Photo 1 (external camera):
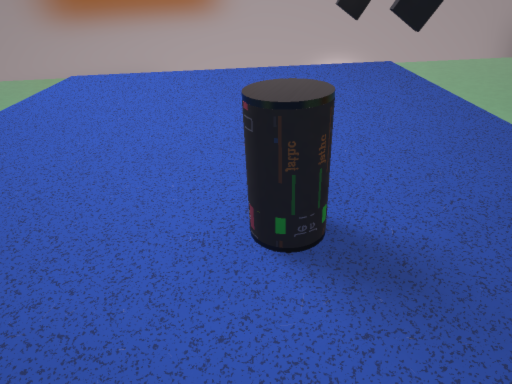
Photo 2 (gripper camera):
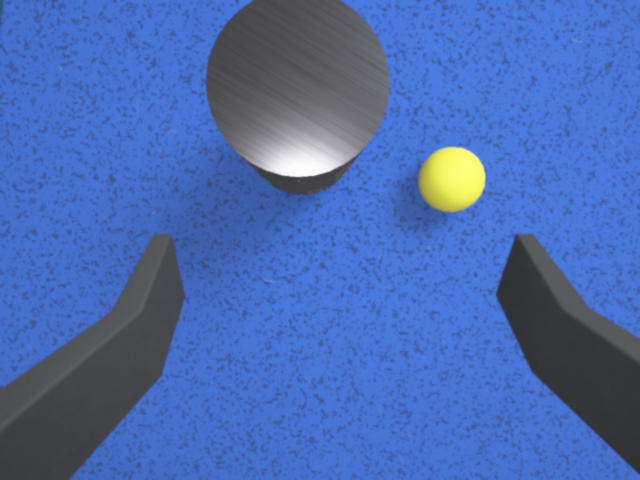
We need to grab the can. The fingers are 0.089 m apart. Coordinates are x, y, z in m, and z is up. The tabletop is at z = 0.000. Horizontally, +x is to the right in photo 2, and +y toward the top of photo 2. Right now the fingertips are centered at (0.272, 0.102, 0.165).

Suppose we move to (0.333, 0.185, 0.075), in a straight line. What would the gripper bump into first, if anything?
The can

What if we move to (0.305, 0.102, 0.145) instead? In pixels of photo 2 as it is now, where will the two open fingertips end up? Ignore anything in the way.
(304, 260) and (583, 259)
